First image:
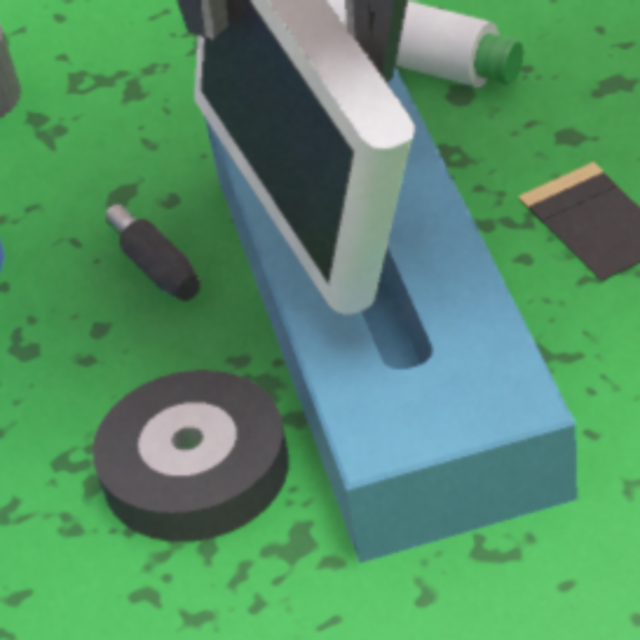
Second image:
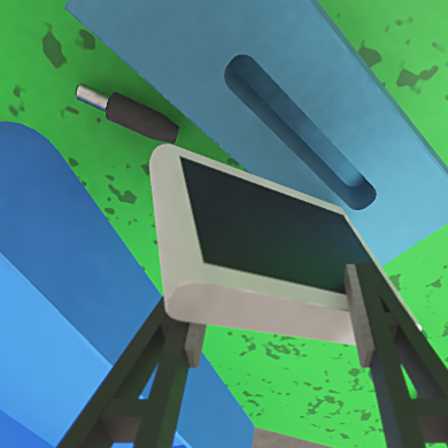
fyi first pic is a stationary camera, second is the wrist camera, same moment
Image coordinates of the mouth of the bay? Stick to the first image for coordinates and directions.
[370, 268]
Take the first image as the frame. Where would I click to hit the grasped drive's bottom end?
[282, 194]
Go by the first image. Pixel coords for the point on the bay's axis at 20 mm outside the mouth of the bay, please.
[359, 190]
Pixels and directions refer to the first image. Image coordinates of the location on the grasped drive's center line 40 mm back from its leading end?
[303, 51]
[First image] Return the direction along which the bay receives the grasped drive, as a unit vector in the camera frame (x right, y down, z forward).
[0.08, 0.61, 0.79]
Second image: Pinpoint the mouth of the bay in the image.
[307, 142]
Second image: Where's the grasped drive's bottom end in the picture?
[258, 194]
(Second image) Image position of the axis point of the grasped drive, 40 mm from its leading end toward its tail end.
[302, 292]
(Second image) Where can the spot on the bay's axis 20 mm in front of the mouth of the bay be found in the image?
[307, 171]
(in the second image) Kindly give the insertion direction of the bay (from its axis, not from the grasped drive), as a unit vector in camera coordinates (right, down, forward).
[0.05, -0.68, 0.73]
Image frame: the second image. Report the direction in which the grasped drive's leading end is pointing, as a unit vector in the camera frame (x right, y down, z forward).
[-0.27, -0.70, 0.66]
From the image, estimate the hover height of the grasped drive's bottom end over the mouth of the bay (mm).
20.1 mm
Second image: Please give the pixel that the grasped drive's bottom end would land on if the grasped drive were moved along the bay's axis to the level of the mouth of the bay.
[264, 162]
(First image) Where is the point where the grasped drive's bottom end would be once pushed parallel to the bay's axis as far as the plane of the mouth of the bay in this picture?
[297, 271]
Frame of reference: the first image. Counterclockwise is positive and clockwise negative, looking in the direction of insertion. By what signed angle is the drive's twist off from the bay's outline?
+15°
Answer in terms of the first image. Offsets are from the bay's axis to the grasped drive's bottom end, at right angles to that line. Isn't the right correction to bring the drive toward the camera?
Yes
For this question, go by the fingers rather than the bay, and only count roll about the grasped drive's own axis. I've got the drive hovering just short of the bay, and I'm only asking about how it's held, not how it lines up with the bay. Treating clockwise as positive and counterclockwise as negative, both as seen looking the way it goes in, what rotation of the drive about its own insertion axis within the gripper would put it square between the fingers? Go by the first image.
-30°
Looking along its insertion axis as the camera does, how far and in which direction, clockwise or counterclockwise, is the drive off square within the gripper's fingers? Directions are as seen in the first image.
It's 30° clockwise off square in the fingers.
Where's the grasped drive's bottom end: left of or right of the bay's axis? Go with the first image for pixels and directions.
left
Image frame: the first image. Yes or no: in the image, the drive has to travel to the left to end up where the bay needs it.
No
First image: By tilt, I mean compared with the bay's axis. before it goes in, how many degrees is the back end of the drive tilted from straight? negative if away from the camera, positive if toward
+14°
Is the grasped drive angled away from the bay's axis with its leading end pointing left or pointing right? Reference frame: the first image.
left
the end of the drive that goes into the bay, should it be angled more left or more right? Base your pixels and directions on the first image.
right
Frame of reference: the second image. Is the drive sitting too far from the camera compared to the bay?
Yes
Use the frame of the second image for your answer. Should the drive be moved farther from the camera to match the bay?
No
